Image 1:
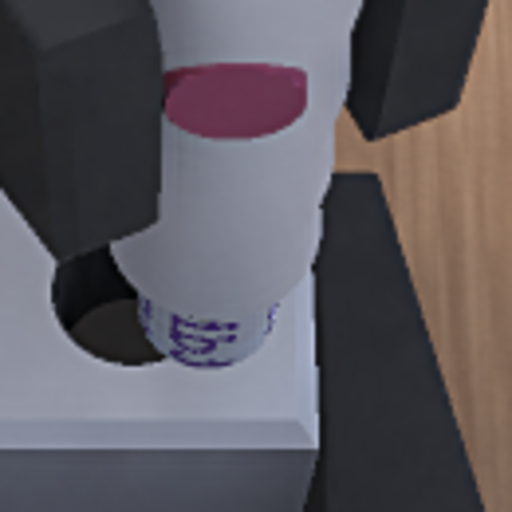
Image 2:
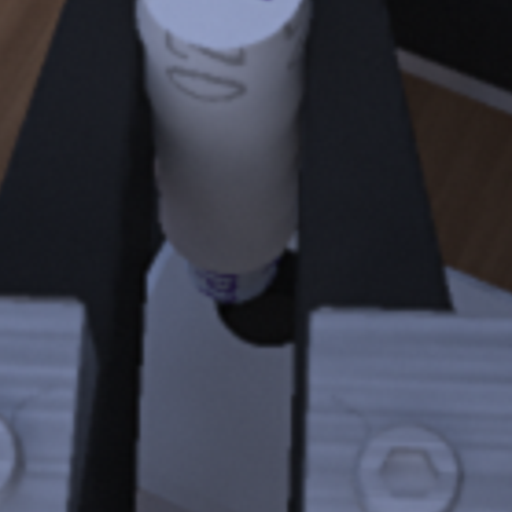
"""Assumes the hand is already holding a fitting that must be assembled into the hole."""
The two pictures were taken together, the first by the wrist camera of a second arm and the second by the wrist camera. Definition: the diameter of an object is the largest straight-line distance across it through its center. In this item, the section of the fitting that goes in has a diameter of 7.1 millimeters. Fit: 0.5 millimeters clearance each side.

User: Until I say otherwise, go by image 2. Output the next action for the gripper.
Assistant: Shift the fitting 2.9 mm right and 2.8 mm to the near side. Then push it straight in.
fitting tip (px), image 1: (207, 308)
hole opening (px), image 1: (132, 290)
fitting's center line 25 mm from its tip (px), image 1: (226, 54)
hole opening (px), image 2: (269, 295)
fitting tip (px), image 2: (231, 261)
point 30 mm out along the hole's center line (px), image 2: (268, 121)
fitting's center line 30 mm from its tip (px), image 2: (225, 81)
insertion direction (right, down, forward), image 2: [0.01, 0.43, 0.90]
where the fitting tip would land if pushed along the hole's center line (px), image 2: (231, 262)
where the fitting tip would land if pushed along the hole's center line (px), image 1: (206, 311)
